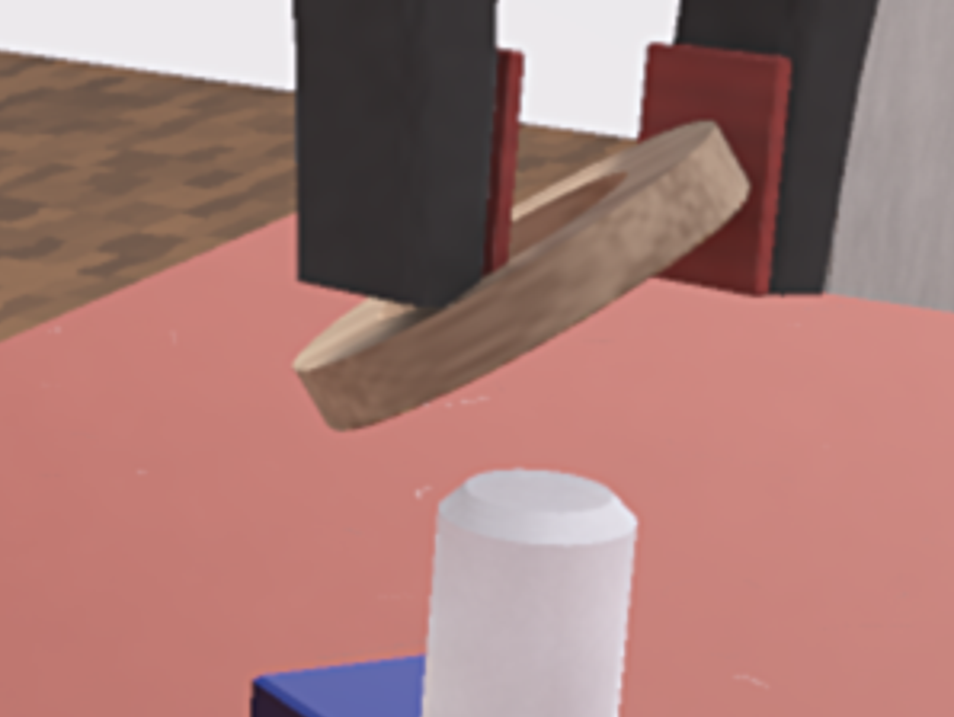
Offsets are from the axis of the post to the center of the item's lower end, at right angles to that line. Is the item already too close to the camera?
No
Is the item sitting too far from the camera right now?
Yes
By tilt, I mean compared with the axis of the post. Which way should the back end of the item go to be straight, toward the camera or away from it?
Toward the camera, by 4°.
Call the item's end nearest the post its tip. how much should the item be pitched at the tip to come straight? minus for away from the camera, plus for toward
-4°
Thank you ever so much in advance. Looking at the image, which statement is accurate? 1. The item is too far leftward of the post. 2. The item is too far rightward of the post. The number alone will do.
1
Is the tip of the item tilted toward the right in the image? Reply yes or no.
yes
